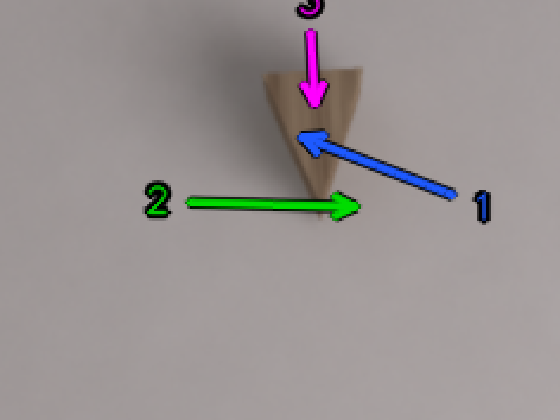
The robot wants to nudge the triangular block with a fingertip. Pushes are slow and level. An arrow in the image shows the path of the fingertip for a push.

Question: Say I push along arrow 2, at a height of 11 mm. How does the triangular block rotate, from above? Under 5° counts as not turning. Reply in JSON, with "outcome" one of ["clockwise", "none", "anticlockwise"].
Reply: {"outcome": "anticlockwise"}

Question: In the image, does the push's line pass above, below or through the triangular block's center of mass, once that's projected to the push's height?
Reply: Below it

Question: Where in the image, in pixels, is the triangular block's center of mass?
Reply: [315, 126]

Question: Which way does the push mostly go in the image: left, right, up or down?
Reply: right

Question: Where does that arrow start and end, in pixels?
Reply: From [190, 202] to [354, 206]
